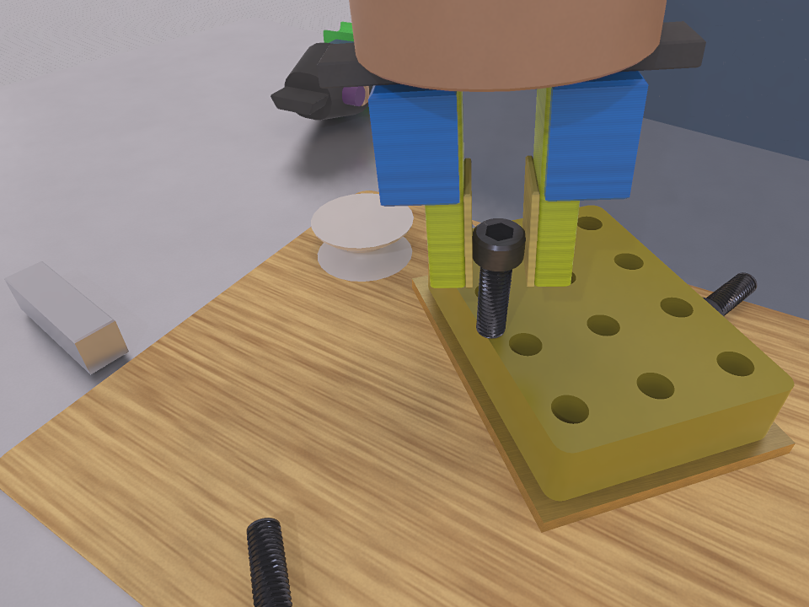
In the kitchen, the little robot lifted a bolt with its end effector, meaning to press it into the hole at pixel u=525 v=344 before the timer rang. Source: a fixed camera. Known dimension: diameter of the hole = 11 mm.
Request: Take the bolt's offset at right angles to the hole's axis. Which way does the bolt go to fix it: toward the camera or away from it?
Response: Toward the camera, 3.1 mm.

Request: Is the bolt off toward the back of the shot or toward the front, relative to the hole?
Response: Toward the back

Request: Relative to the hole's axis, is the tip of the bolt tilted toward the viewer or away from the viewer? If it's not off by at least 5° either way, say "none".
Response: none

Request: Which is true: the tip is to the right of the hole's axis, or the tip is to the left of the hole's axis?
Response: Left

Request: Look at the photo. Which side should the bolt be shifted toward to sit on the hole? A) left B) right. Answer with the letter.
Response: B
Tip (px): [490, 328]
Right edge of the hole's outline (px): [542, 346]
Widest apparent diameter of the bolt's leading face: 29 px
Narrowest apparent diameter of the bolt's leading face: 20 px
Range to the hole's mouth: 20.3 cm
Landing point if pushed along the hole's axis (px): [490, 333]
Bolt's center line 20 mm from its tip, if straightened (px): [494, 281]
